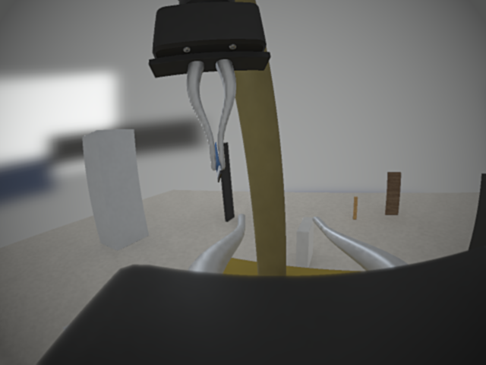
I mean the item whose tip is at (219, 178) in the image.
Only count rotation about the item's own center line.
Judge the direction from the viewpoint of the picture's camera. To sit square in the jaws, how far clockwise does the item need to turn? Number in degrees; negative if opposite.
-16.6
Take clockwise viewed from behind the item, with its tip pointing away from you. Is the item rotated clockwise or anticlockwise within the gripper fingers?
Anticlockwise
